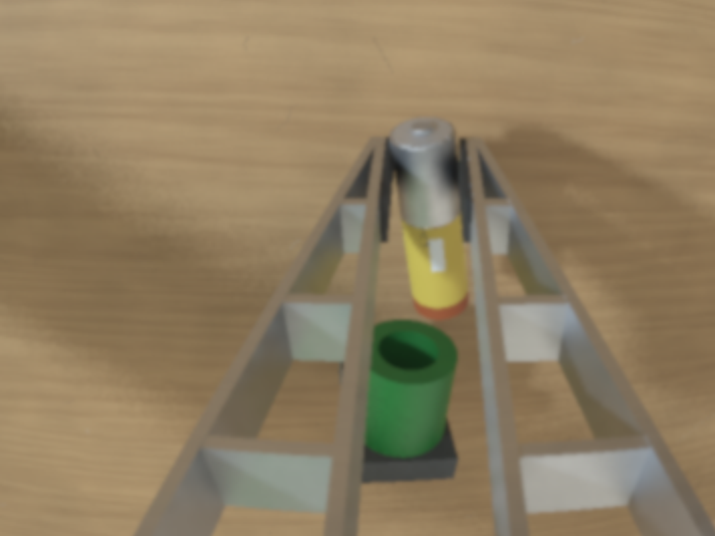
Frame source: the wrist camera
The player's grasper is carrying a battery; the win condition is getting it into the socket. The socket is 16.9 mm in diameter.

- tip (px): (441,301)
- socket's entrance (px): (408,350)
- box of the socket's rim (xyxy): [378, 330, 438, 370]
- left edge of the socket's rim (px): (378,345)
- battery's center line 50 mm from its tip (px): (422,131)
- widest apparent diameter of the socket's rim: 61 px
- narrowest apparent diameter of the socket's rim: 39 px
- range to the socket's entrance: 18.4 cm
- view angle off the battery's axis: 46.8°
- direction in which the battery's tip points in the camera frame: [0.08, 0.86, 0.51]
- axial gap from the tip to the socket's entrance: 0.019 m
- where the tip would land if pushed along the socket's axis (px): (432,357)
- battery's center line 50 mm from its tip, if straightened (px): (470,120)
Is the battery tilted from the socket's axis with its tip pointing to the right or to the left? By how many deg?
right, 11.7°
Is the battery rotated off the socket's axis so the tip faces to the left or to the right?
right
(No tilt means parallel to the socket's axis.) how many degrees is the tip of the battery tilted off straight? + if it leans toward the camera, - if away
-7.9°
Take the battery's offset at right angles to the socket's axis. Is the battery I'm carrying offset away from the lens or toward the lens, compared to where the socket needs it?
It's offset toward the lens.
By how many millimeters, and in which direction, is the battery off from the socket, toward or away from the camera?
1 mm toward the camera
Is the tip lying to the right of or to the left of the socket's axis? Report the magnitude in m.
right, 0.007 m
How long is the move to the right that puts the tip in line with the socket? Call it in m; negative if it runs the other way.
-0.007
